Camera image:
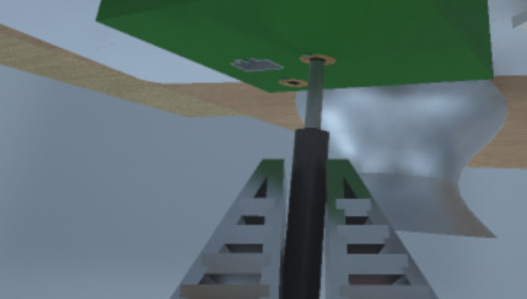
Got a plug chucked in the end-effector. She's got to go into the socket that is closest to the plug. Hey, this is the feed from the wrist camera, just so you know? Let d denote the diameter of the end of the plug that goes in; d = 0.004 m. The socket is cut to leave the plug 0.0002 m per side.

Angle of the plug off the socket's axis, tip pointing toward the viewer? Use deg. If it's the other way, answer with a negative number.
0

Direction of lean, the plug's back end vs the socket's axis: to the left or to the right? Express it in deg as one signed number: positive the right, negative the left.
0

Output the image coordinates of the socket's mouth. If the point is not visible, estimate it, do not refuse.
[317, 59]

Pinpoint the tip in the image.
[317, 60]

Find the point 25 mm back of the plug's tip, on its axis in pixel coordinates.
[310, 161]

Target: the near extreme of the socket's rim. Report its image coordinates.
[317, 57]

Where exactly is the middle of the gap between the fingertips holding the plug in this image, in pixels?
[305, 171]

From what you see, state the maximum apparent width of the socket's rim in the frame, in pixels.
17

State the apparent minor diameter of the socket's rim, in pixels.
5

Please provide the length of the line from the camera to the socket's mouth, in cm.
12.4 cm

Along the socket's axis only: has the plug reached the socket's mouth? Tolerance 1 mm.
yes

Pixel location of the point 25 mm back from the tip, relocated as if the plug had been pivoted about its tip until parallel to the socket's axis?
[310, 161]

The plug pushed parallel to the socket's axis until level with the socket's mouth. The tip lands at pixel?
[317, 59]
